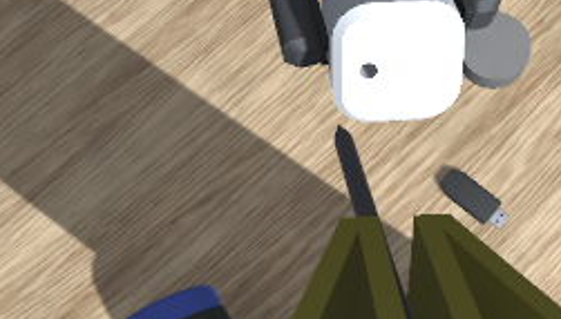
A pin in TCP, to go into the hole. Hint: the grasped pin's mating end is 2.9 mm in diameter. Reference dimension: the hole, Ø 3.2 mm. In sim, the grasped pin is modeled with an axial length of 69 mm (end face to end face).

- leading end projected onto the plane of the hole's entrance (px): [332, 73]
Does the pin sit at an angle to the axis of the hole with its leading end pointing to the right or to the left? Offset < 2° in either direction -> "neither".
left
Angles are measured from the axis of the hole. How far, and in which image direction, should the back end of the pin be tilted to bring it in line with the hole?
5° to the left
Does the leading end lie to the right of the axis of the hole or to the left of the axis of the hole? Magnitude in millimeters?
6 mm left
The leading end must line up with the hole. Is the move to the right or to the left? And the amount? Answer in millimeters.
6 mm right
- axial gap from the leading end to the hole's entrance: 16 mm
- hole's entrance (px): [368, 70]
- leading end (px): [339, 126]
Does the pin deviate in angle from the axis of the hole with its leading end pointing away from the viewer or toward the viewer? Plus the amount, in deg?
6° away
